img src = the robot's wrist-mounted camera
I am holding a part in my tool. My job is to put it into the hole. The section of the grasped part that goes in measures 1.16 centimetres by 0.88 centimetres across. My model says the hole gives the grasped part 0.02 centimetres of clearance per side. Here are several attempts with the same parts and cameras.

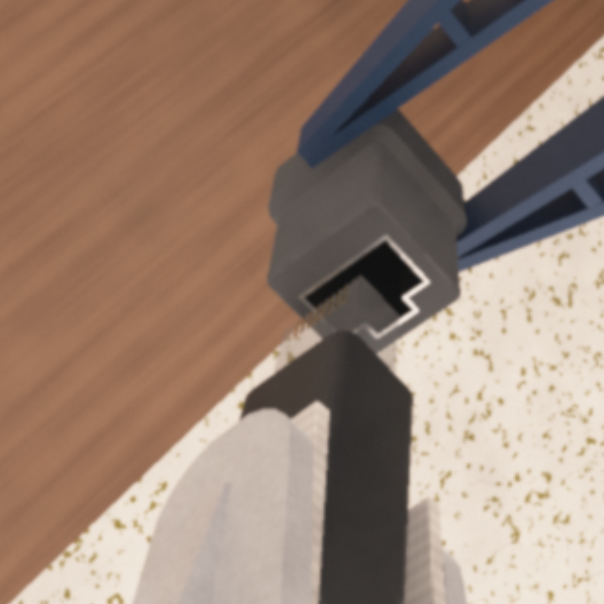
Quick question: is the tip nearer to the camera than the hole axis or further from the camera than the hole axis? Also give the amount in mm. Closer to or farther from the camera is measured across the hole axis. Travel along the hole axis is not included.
3 mm further
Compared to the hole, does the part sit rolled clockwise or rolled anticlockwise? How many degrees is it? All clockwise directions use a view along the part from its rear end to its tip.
1 degree anticlockwise
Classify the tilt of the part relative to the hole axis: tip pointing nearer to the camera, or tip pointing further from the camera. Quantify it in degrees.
3 degrees further
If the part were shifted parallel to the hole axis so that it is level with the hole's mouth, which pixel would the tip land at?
[342, 310]

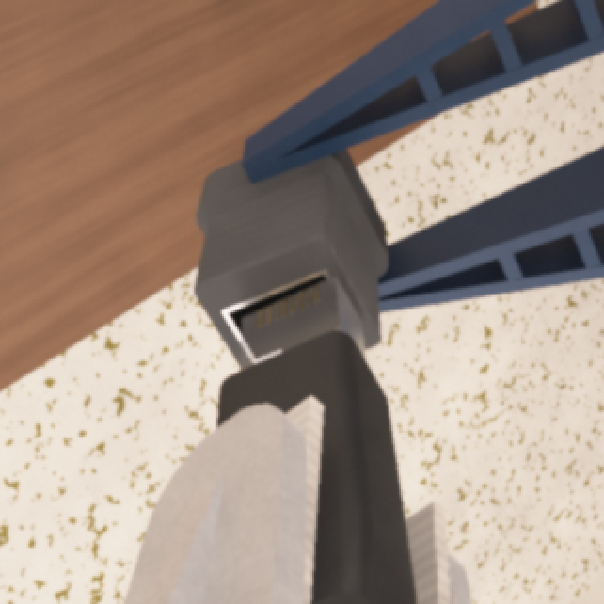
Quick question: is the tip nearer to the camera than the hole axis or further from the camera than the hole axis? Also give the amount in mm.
0 mm
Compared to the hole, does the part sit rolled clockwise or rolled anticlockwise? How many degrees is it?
1 degree anticlockwise
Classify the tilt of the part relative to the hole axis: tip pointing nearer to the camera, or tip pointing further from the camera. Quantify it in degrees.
2 degrees further
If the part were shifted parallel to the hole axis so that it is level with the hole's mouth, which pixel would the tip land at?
[302, 316]

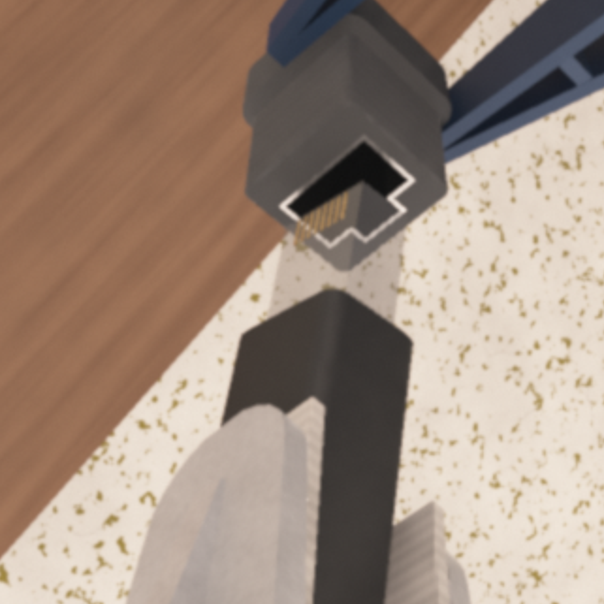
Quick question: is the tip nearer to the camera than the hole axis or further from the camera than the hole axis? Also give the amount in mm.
0 mm
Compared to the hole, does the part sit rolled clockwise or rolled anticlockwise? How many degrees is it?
0 degrees
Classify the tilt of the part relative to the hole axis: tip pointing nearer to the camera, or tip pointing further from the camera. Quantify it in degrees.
15 degrees nearer
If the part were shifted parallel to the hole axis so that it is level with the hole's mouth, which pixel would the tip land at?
[346, 192]

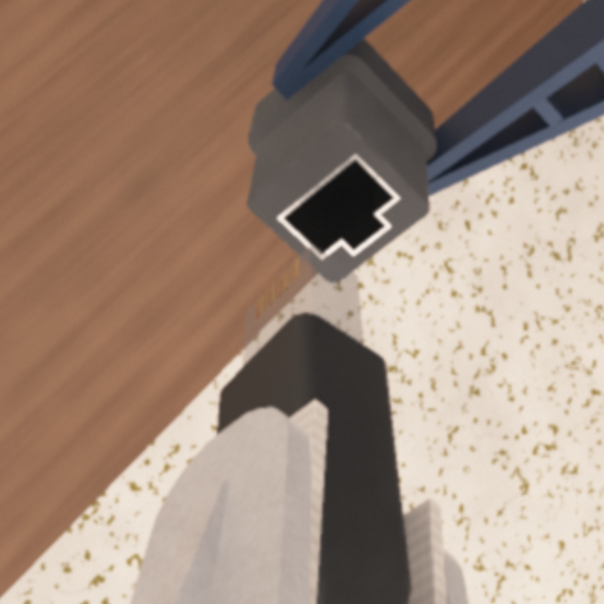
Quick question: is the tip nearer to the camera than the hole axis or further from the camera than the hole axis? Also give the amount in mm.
3 mm further
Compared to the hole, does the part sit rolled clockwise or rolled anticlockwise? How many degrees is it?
8 degrees anticlockwise
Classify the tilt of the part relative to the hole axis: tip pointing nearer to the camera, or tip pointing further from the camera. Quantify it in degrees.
2 degrees nearer
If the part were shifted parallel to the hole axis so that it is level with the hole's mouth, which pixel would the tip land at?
[308, 227]

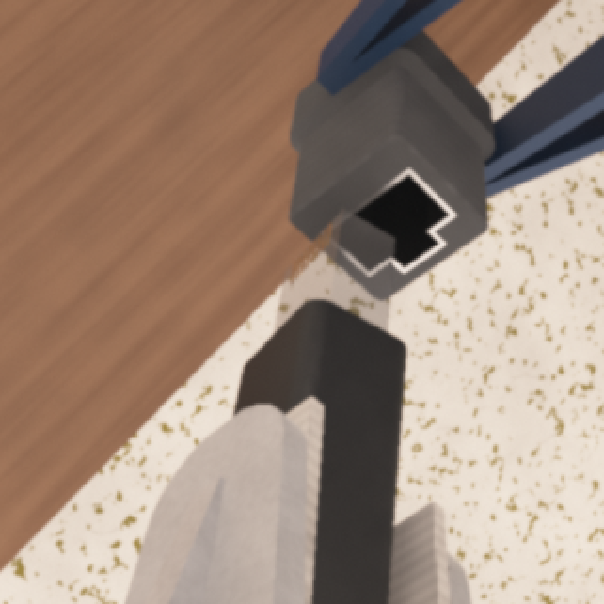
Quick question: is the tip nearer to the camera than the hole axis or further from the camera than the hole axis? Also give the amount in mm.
2 mm further
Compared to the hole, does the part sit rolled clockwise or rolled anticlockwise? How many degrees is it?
13 degrees anticlockwise
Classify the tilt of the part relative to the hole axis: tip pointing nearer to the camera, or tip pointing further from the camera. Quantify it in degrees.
7 degrees nearer
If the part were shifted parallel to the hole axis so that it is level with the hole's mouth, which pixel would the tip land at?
[341, 232]

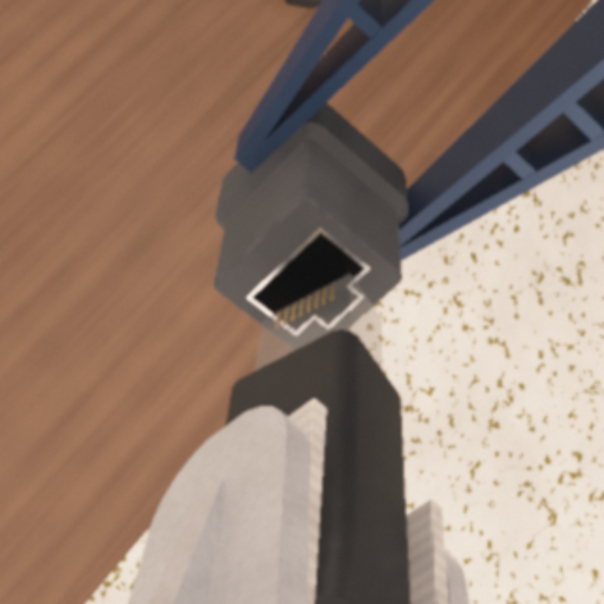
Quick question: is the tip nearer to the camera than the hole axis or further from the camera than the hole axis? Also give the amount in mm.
1 mm further
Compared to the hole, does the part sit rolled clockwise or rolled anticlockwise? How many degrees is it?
15 degrees clockwise
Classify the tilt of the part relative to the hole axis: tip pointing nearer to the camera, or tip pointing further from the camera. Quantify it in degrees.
2 degrees further
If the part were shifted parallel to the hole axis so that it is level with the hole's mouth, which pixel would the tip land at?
[323, 288]

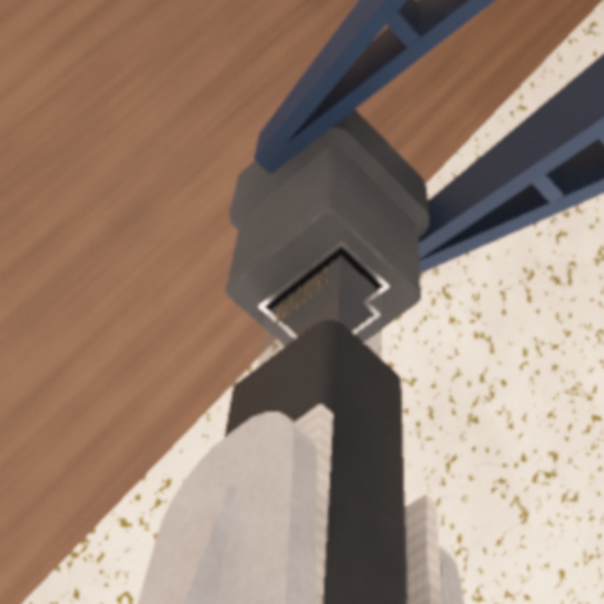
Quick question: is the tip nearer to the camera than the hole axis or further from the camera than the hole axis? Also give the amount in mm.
0 mm
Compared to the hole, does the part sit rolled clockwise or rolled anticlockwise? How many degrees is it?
0 degrees
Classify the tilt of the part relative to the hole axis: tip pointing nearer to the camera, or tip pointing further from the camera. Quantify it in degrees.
0 degrees
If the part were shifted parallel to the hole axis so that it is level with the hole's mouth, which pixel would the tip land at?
[323, 296]

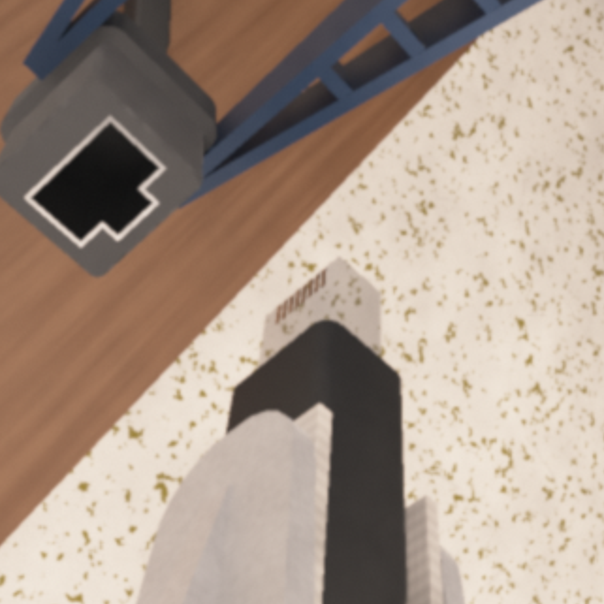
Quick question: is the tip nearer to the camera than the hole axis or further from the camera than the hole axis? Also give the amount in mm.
13 mm further
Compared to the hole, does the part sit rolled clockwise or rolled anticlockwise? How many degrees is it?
2 degrees anticlockwise
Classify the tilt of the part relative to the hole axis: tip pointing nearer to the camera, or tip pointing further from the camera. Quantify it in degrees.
8 degrees nearer
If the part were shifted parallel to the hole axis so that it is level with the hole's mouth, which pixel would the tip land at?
[322, 298]
